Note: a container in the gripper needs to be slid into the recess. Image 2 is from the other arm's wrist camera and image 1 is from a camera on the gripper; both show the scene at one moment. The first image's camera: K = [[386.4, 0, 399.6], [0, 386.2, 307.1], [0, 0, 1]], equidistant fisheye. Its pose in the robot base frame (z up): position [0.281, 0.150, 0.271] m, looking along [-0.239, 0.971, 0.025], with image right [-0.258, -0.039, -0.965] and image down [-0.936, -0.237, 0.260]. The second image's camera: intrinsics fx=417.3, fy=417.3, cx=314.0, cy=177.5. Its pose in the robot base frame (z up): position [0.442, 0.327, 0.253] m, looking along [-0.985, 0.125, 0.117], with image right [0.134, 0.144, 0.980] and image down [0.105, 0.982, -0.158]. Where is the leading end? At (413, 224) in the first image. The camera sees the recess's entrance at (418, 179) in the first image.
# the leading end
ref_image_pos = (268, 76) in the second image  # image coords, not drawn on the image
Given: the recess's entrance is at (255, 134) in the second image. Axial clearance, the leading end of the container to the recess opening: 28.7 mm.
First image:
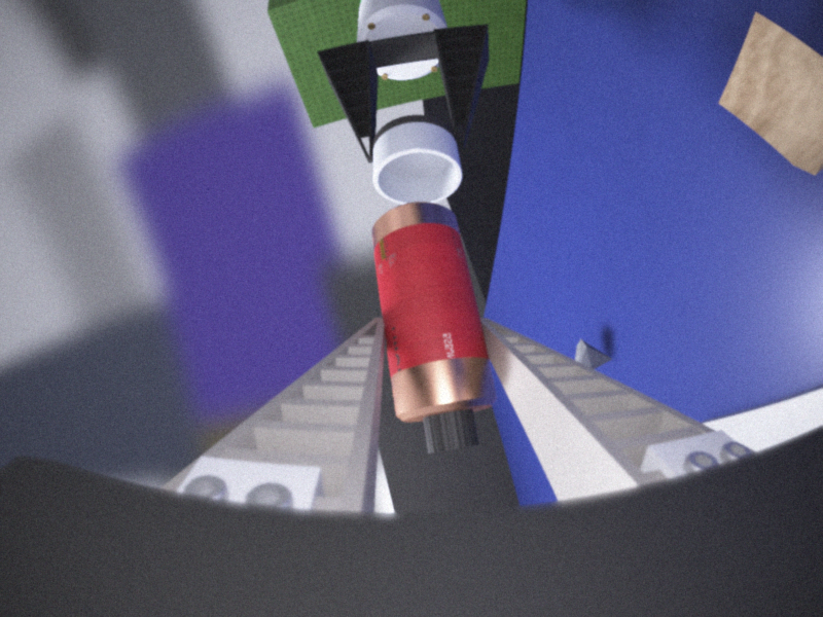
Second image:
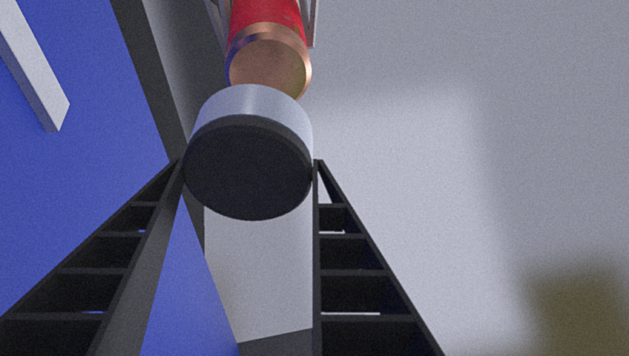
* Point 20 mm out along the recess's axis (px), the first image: (421, 215)
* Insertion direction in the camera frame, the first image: [-0.05, -0.93, 0.36]
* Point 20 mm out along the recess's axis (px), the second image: (260, 103)
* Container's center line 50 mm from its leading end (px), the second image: (266, 25)
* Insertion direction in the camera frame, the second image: [0.00, 0.68, -0.74]
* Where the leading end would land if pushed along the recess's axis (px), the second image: (261, 118)
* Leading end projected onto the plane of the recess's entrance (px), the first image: (409, 171)
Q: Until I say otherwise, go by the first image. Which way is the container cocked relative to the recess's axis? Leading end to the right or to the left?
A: Left
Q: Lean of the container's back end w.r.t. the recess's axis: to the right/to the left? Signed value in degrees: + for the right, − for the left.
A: 5.5
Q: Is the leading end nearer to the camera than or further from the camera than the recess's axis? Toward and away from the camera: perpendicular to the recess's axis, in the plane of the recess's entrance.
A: Nearer
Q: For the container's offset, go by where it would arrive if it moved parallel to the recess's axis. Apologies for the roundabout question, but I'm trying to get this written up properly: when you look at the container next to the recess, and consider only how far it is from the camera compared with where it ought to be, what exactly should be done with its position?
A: Move it farther from the camera
